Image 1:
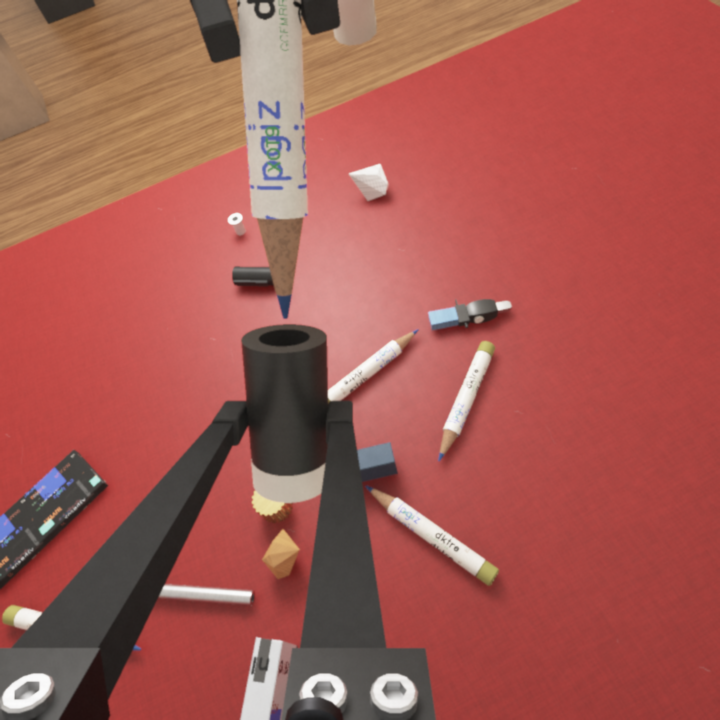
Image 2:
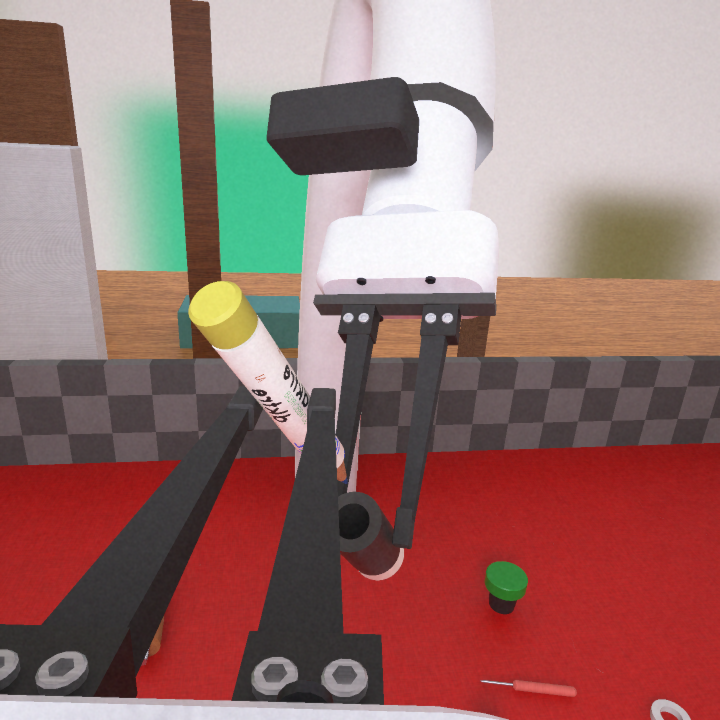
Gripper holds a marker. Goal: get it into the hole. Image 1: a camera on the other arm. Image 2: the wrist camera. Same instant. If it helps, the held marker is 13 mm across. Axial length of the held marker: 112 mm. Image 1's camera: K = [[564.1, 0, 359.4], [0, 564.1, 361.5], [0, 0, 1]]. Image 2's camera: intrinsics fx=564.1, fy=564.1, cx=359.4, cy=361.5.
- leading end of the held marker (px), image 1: (285, 318)
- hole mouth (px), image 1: (284, 337)
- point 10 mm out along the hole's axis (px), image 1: (282, 302)
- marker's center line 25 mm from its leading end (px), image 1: (280, 216)
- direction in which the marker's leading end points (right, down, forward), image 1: [0.00, 0.93, 0.38]
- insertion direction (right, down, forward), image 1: [0.00, 0.93, 0.38]
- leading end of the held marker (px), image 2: (346, 482)
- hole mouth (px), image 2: (351, 521)
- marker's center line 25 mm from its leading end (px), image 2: (326, 456)
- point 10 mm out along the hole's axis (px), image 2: (344, 512)
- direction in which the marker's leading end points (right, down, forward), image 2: [0.25, 0.54, 0.81]
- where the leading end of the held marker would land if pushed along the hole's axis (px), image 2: (352, 491)
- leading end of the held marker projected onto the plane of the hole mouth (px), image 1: (287, 353)
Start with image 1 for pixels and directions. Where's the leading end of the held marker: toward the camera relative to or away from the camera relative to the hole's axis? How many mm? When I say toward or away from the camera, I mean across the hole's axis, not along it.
12 mm toward
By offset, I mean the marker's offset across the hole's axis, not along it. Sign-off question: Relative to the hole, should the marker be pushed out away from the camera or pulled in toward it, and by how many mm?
Out away from the camera, 12 mm
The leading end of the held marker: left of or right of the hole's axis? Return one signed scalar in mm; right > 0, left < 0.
1
